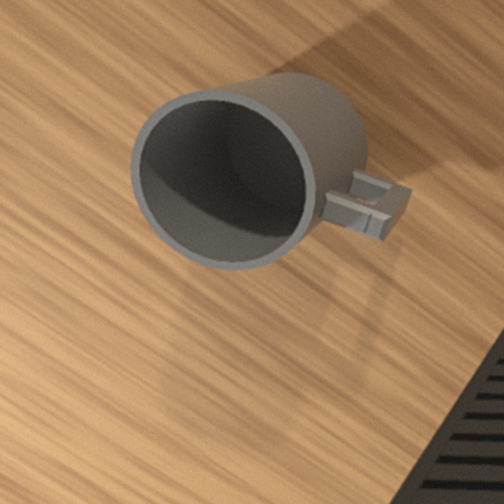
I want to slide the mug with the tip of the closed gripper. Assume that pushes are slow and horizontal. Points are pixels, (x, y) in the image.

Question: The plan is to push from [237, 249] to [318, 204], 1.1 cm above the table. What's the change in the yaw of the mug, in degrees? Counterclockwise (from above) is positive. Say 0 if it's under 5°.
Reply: 27
